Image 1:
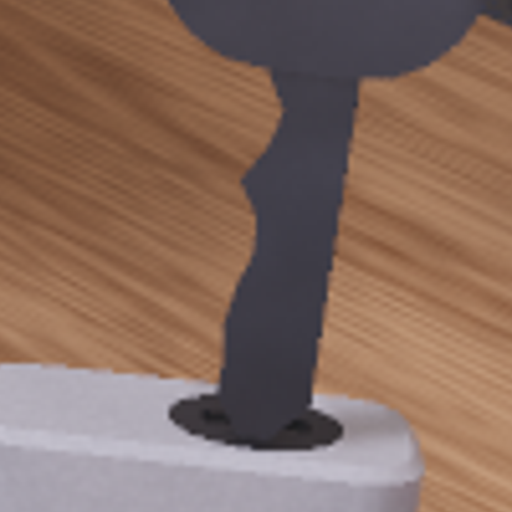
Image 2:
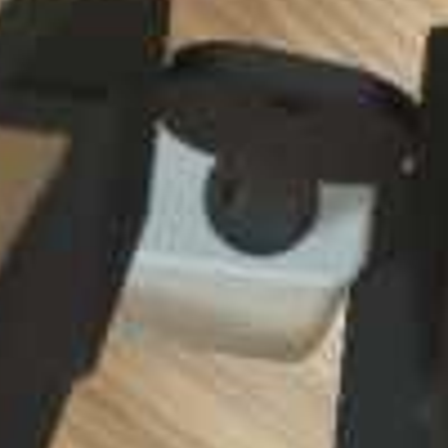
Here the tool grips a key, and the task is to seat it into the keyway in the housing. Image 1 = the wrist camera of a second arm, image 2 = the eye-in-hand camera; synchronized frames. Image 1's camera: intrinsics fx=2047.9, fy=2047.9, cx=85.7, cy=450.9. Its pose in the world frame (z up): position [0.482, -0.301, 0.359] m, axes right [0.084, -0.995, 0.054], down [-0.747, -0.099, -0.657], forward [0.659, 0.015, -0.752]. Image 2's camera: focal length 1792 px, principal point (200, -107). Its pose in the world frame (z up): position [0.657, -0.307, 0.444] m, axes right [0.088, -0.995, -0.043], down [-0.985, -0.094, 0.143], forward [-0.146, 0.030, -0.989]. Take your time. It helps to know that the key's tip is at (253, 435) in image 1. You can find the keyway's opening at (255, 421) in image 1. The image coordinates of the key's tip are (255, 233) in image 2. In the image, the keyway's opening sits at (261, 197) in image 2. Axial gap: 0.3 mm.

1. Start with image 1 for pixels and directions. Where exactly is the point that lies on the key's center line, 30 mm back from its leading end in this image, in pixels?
(311, 40)
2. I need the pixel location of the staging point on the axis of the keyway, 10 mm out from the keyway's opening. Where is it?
(270, 299)
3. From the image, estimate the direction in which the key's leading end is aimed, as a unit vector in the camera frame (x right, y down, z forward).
[-0.13, 0.97, 0.23]
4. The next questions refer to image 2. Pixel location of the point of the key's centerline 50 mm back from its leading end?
(296, 79)
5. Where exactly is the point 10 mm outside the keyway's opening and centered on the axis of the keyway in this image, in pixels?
(265, 179)
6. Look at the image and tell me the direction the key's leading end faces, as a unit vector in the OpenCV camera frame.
[-0.05, 0.45, 0.89]
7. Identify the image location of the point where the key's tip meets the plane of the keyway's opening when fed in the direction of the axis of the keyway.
(255, 234)
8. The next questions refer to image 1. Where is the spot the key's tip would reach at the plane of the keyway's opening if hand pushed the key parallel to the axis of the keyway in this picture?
(252, 438)
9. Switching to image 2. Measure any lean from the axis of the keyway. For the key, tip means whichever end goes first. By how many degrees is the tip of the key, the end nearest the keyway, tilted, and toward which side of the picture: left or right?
2° to the left
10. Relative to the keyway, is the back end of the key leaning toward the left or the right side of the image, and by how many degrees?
Toward the right side, 2 degrees
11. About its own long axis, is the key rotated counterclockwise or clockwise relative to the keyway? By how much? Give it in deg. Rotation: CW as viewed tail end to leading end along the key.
Clockwise, 5°
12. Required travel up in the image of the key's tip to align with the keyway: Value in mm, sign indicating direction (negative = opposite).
4.3
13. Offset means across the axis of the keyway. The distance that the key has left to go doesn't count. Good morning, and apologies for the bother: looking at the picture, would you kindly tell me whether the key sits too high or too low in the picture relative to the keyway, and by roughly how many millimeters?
Too low, by 4.3 mm
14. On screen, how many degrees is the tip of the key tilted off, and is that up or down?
6°, down
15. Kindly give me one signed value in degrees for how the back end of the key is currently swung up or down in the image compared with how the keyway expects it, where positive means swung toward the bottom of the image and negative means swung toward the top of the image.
-6°
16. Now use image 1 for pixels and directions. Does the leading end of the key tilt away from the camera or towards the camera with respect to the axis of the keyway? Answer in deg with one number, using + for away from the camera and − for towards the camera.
-6
